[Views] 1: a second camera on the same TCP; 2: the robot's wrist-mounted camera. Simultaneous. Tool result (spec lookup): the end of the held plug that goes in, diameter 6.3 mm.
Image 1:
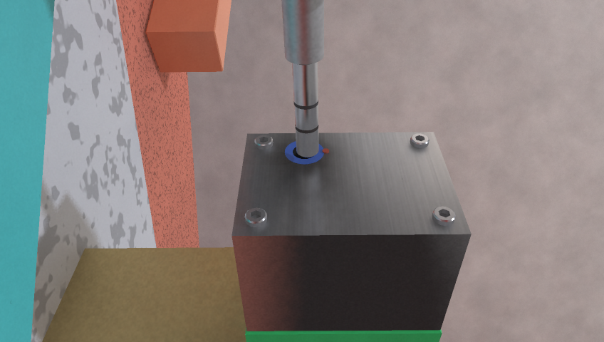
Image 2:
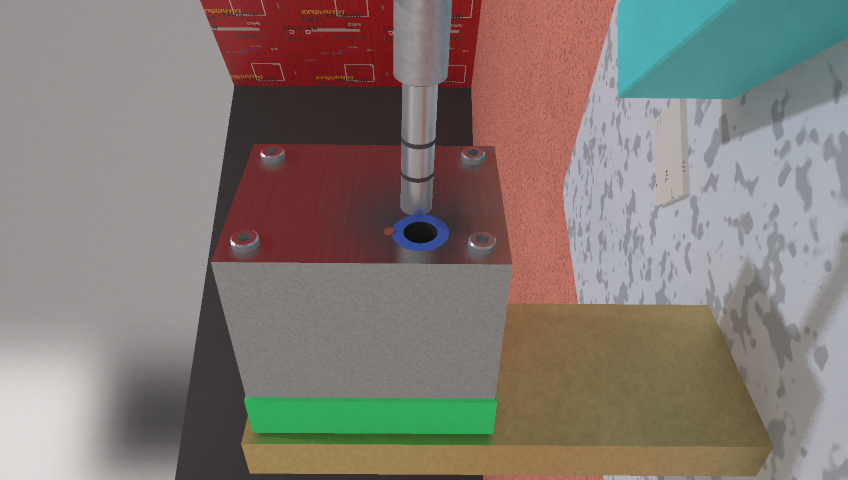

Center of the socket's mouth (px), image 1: (304, 151)
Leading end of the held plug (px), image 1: (307, 152)
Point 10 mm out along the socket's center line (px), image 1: (304, 123)
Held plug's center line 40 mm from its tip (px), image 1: (303, 15)
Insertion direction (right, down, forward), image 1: [0.01, 0.77, 0.64]
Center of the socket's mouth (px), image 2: (420, 232)
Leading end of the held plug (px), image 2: (416, 210)
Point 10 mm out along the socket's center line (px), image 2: (420, 192)
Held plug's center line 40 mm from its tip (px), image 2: (422, 17)
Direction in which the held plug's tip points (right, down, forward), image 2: [-0.03, 0.77, 0.64]
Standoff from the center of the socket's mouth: 0.0027 m
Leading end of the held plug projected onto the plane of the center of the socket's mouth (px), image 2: (416, 220)
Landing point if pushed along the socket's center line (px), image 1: (307, 160)
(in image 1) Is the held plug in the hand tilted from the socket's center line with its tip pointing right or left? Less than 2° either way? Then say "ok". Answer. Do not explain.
ok
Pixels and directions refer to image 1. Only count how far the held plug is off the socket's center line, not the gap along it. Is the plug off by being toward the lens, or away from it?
Toward the lens, 3.9 mm.
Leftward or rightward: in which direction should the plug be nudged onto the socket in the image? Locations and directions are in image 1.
Leftward
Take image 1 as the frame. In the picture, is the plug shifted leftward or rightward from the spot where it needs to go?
It's shifted rightward.
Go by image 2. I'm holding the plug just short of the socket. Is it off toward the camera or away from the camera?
It's off away from the camera.
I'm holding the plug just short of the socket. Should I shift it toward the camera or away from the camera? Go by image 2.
I should shift it toward the camera.
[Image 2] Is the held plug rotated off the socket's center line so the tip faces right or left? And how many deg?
Left, 1°
